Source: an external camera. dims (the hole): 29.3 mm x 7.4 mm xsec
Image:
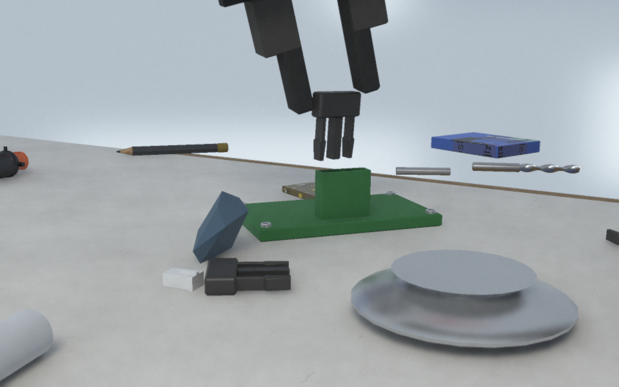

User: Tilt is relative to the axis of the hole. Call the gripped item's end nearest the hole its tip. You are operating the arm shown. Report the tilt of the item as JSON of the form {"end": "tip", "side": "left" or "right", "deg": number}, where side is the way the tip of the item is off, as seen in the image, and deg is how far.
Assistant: {"end": "tip", "side": "left", "deg": 3}
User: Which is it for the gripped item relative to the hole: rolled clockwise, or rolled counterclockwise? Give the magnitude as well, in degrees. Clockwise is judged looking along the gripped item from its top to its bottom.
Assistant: 19° counterclockwise
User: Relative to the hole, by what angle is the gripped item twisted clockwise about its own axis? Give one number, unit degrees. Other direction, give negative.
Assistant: -19
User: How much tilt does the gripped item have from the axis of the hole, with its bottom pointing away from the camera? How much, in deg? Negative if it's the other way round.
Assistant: 1
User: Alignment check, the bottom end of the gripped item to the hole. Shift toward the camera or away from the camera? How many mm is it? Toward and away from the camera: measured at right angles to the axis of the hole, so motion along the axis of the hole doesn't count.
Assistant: Unclear from this view: somewhere between 6.0 mm away and 21.0 mm away. A closer look or another angle would help.
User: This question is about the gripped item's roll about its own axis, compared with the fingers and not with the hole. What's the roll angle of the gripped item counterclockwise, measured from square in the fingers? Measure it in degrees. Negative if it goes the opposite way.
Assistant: 20
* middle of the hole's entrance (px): [343, 170]
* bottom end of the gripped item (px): [332, 158]
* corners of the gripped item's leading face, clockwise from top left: [313, 159], [345, 156], [352, 158], [320, 161]
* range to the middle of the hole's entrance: 45.0 cm
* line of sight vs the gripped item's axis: 79°
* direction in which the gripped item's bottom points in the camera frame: [-0.06, 0.97, 0.23]
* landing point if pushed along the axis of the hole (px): [332, 173]
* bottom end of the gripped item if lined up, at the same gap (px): [343, 155]
